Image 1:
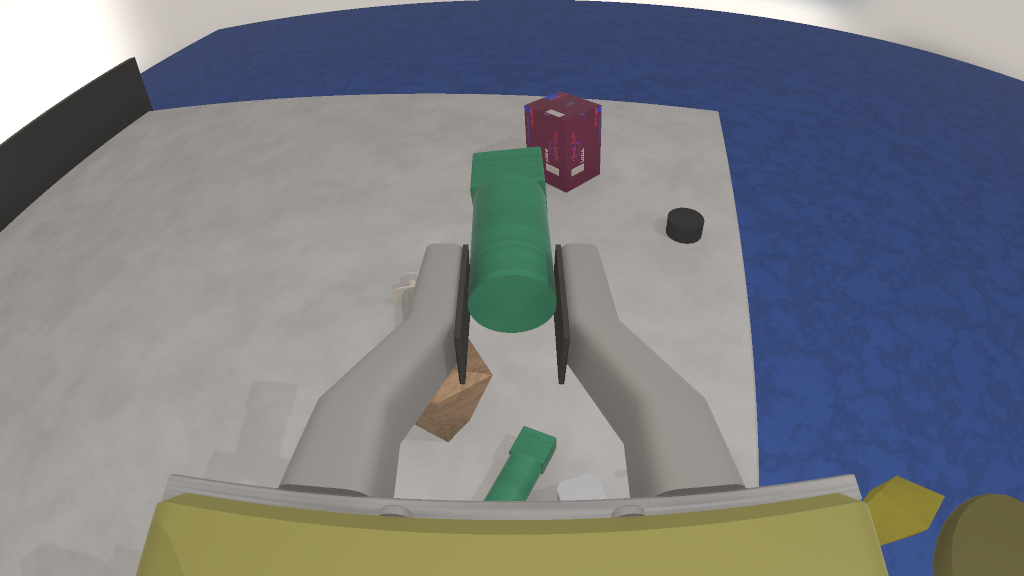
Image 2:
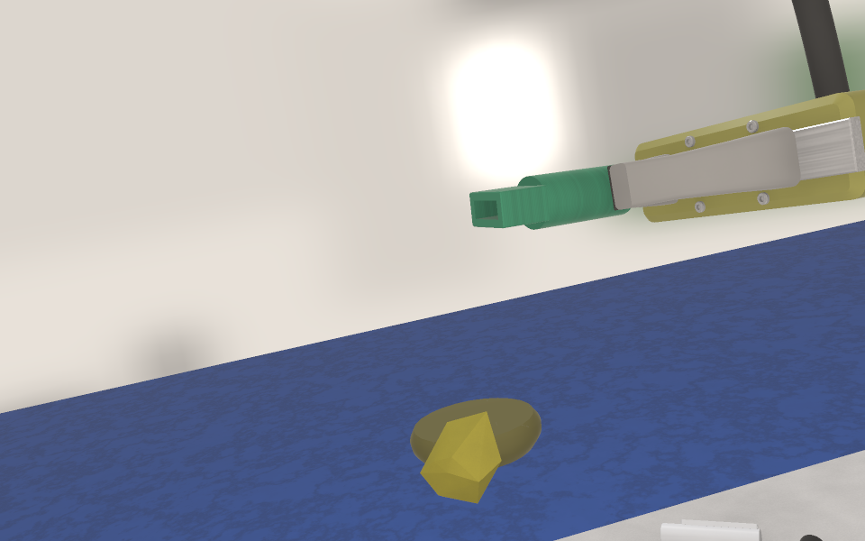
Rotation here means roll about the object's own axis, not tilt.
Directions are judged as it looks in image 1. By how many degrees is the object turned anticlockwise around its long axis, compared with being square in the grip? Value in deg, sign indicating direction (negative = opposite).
6
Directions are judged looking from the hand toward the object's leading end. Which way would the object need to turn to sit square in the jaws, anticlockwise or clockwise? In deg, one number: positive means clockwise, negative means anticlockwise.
6
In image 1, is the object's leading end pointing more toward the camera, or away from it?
Away
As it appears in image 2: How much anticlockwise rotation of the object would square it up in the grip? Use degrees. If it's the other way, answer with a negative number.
6
